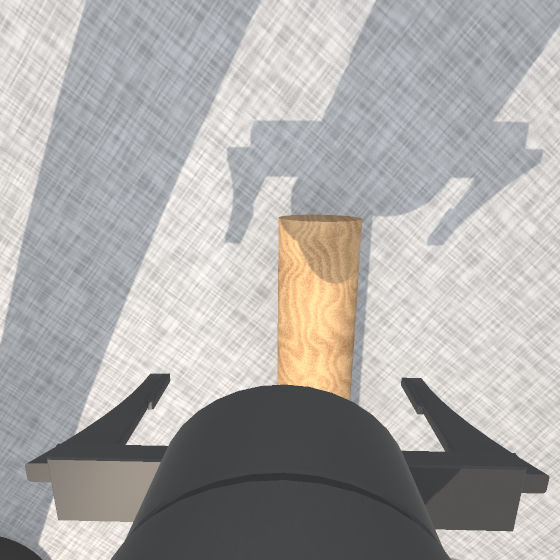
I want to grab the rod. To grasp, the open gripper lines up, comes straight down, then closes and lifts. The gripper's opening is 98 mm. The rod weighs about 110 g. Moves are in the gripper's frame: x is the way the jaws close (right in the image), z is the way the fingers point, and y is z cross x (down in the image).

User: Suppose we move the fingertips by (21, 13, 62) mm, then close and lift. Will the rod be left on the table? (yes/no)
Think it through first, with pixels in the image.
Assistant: Open fingertips: (238, 344) and (401, 347)
Their height above the table: 3 mm
Way in: clear.
The fingers overlap it by 38 mm from their tips.
Width at the pads: 40 mm
Once gripped, the pads press on it head-on.
Weight: about 110 g
Center of mass: (315, 345), 8 mm horizontally from the middle of where it's gripped
The pads can hold that.
Answer: no

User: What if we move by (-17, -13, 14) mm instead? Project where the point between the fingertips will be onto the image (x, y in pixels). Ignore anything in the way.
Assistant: (248, 336)

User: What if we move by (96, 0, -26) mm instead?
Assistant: (556, 421)
